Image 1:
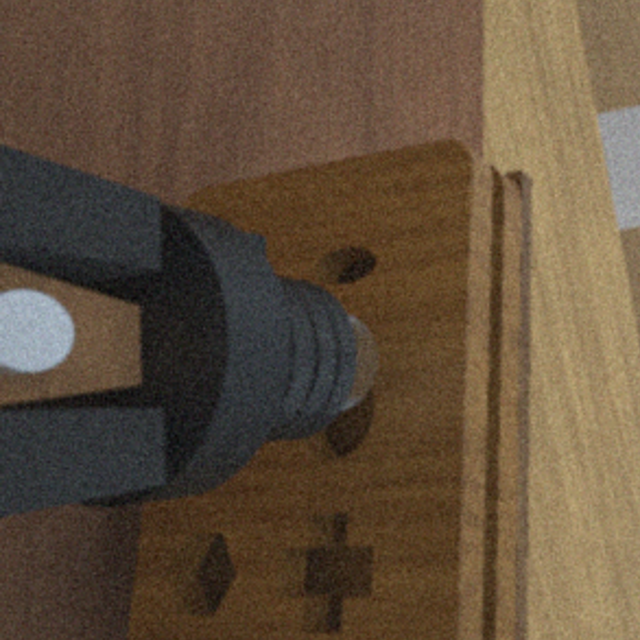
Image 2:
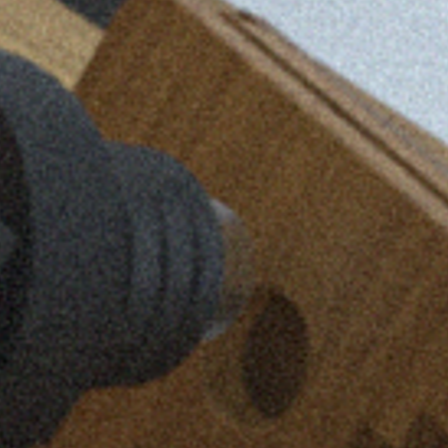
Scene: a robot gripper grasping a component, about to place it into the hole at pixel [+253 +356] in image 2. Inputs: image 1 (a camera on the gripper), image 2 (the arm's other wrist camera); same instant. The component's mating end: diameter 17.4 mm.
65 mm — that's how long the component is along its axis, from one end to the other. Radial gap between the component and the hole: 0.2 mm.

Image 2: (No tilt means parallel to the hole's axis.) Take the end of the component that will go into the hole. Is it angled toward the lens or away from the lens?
Away from the lens

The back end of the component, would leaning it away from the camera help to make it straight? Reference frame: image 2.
Yes

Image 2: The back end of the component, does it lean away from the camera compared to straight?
No

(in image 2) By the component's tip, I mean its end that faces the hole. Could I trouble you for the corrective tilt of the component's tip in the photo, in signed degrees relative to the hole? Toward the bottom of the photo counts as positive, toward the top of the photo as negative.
+4°

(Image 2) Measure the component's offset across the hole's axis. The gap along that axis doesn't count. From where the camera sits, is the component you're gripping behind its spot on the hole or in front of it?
Behind

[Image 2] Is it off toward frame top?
Yes

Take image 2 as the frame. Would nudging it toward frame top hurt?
Yes
